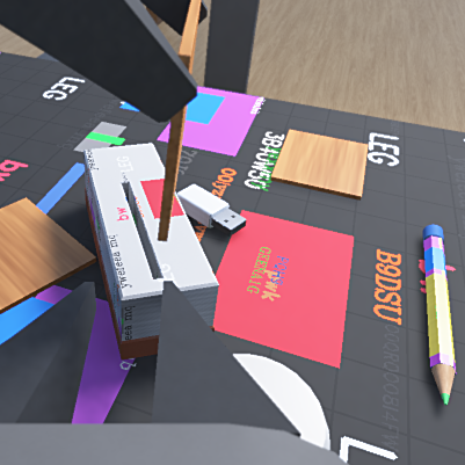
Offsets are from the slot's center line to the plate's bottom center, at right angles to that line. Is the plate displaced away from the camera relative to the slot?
No

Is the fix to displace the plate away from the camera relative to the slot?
Yes

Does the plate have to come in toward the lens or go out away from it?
out

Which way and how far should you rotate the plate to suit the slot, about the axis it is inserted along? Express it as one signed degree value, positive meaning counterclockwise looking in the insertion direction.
+20°

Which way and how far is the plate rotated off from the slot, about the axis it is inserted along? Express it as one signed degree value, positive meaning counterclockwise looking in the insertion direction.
-20°

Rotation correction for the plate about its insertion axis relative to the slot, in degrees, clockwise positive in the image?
-20

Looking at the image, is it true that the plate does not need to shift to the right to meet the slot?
Yes

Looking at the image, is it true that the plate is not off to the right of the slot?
No

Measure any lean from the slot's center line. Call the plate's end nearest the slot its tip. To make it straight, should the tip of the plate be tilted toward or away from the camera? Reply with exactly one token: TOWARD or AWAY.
AWAY

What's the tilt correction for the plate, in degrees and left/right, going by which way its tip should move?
3° right
